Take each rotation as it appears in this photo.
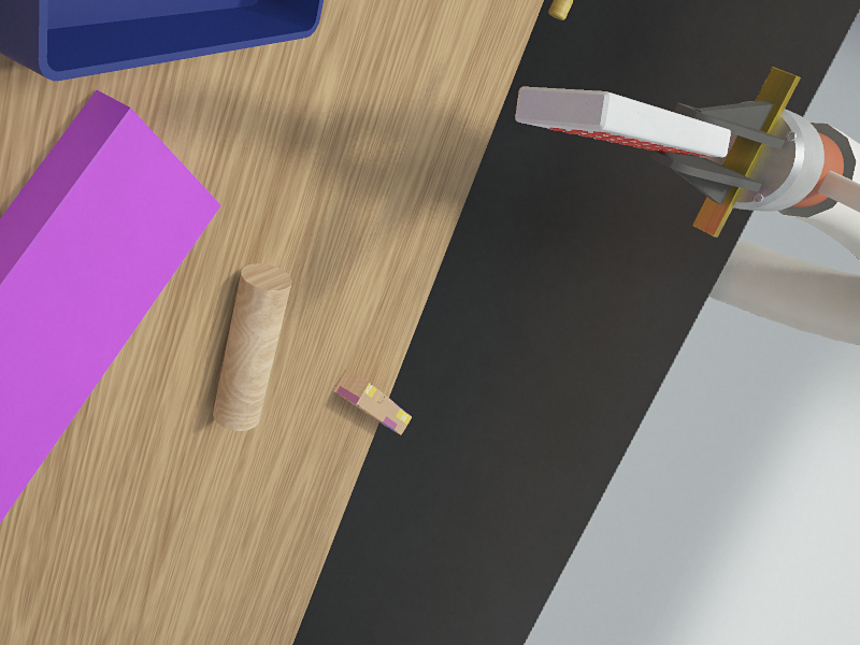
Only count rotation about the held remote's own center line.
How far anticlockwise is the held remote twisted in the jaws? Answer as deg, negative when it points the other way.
17.5

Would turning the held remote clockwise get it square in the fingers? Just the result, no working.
Yes
